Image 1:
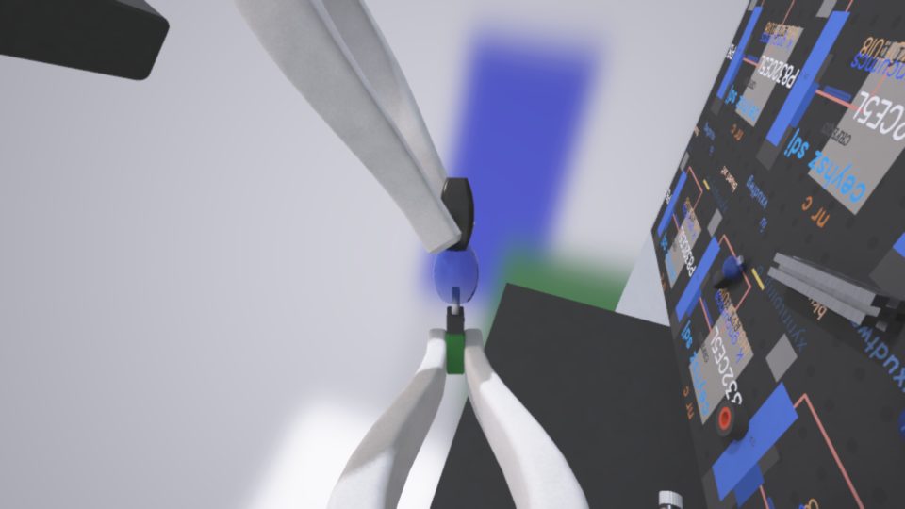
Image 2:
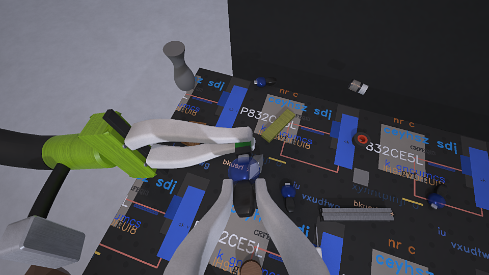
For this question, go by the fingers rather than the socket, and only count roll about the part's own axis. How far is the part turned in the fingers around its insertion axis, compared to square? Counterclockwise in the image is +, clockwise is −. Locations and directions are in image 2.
15°

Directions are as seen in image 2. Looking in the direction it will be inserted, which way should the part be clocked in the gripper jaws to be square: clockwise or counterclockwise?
Clockwise

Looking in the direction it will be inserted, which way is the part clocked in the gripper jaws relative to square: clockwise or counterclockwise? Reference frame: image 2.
Counterclockwise
